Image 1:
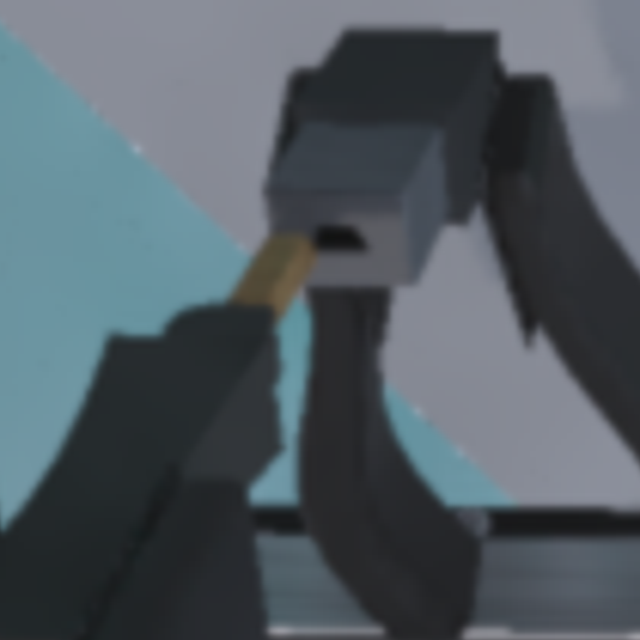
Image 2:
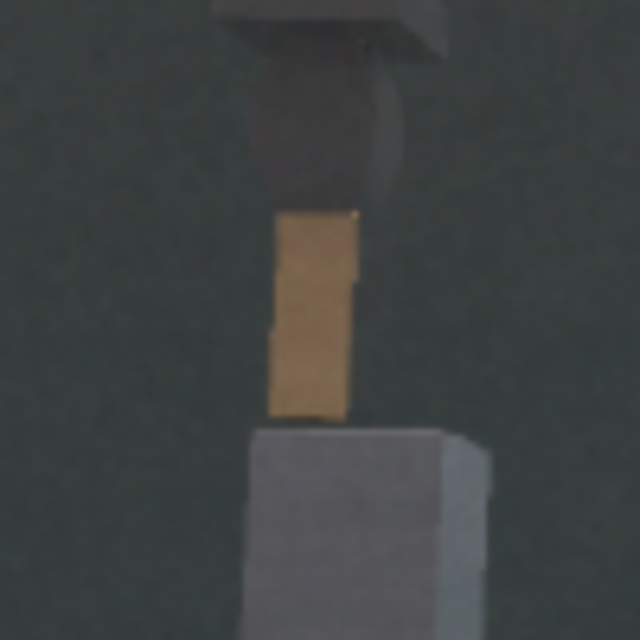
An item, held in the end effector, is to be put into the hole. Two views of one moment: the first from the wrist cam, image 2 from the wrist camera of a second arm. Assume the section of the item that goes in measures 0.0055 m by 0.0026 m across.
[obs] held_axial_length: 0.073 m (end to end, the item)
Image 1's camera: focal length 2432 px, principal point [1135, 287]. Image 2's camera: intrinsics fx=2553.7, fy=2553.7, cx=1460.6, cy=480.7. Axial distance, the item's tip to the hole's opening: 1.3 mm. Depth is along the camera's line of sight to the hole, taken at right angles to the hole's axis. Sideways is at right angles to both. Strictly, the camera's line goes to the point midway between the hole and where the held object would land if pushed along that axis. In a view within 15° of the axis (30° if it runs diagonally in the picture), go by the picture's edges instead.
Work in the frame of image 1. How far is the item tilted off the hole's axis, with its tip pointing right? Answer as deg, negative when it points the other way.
0
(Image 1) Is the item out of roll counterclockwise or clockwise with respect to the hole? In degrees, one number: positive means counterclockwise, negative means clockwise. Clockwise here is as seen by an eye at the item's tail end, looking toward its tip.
0
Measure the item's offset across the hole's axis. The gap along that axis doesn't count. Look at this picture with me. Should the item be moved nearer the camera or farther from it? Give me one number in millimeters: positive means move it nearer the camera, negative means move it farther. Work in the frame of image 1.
+2.5 mm
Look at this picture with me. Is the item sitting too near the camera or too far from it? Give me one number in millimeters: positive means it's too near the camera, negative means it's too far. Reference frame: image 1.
-2.5 mm
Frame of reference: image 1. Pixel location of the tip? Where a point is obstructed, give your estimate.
[288, 246]
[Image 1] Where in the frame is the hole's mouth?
[338, 239]
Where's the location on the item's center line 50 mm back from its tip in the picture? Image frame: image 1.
[114, 528]
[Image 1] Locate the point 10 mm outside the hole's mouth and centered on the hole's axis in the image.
[311, 286]
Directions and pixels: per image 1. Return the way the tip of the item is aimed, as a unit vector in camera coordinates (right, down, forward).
[-0.04, -0.45, 0.89]
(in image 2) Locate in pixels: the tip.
[313, 419]
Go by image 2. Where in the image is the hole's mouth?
[374, 438]
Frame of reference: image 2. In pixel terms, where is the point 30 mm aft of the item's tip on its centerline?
[333, 22]
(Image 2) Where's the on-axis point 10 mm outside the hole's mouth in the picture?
[381, 304]
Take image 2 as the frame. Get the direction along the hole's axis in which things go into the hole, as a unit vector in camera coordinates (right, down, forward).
[0.00, 0.99, -0.12]
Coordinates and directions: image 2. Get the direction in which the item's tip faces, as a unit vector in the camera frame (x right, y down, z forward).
[0.00, 0.99, -0.12]
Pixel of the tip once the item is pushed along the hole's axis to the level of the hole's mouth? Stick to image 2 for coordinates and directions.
[312, 437]
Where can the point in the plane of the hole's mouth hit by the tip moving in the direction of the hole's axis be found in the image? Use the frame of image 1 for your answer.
[292, 240]
